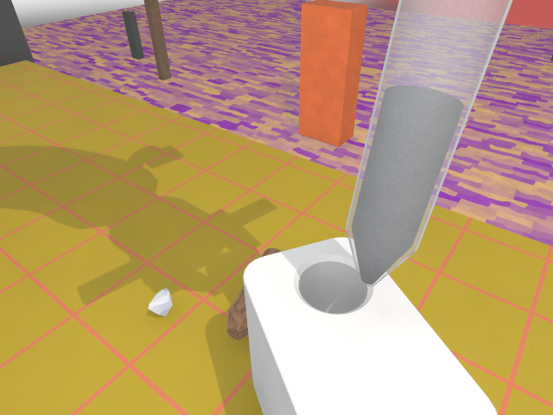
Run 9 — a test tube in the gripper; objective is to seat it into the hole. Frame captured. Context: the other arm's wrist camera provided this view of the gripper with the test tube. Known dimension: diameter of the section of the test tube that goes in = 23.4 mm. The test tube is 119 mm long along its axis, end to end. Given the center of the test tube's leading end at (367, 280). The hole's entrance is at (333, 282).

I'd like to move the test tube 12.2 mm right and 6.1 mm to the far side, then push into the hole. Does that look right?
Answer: Not yet. That move goes the wrong way. Swing the test tube's back end 5 degrees left and 4 degrees to the near side, pivoting on its tip. Move the test tube 12.2 mm left and 6.1 mm to the far side. Then slide it straight in.

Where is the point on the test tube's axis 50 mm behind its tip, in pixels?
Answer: (406, 153)

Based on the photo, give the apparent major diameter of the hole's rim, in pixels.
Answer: 70 px

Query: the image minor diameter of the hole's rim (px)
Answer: 51 px

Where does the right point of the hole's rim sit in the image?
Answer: (368, 288)

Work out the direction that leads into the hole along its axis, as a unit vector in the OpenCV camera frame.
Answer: [0.01, 0.80, 0.60]

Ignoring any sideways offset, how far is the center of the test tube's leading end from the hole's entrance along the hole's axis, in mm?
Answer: 10.2 mm

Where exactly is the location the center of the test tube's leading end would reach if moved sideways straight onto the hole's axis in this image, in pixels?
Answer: (335, 263)

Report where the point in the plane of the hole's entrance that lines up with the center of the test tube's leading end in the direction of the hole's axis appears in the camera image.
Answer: (364, 300)

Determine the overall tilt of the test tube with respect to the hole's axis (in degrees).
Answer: 6 degrees
